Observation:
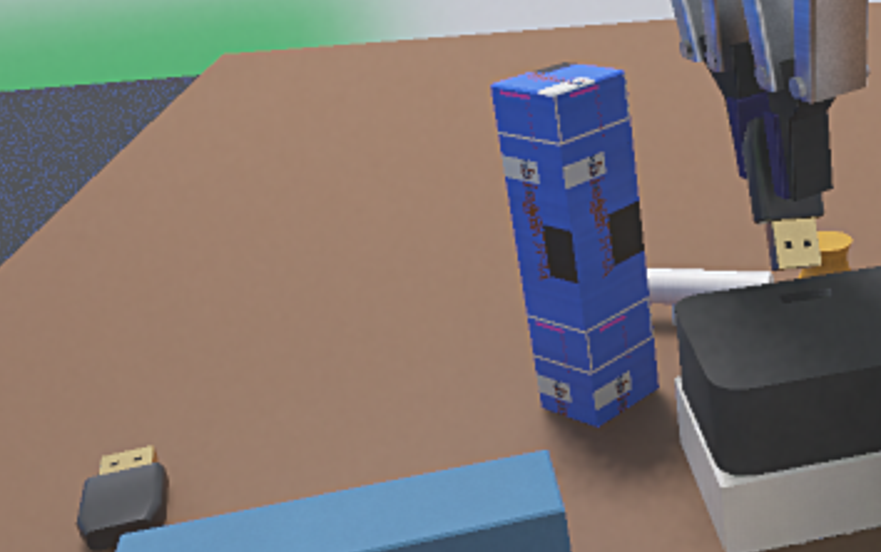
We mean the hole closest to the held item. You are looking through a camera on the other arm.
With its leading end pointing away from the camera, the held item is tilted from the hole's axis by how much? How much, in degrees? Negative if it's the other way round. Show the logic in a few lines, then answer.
If it were straight, the held item would be seen about 67° from end-on
It's seen about 95° from end-on
Its back end leans 95 - 67 = 28° farther from the camera, so its leading end points closer to the camera
Answer: -28
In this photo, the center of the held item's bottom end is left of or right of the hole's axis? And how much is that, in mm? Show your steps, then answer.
Leading end at (797, 268), hole at (806, 295)
Gap along the axis ≈ 3.9 mm
Pushed straight in, it lands at (797, 282)
Its miss has a component of 8.2 px left
Scale that way ≈ 4.11 px/mm
Offset = 8.2 / 4.11 = 2.0 mm
Answer: 2.0 mm left
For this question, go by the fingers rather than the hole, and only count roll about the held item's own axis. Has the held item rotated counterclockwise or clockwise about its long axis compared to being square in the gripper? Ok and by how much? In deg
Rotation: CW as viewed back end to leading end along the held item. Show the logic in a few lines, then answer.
Across its leading end, its midline runs from (775, 270) to (818, 266)
Square in the fingers, that would run from (775, 270) to (817, 266)
So it's rolled about 2° clockwise
Answer: 2° clockwise
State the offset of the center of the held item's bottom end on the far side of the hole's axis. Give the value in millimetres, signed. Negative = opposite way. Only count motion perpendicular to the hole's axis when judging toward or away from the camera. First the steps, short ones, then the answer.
Leading end at (797, 268), hole at (806, 295)
Gap along the axis ≈ 3.9 mm
Pushed straight in, it lands at (797, 282)
Its miss has a component of 13.0 px farther from the camera
Scale that way ≈ 1.67 px/mm
Offset = 13.0 / 1.67 = 7.8 mm
Answer: 7.8
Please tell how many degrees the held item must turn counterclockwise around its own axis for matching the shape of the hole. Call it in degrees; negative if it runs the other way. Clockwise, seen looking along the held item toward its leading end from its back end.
-14
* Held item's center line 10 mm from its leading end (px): (791, 228)
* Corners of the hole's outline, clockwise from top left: (777, 295), (828, 287), (835, 295), (783, 303)
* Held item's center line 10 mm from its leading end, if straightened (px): (795, 230)
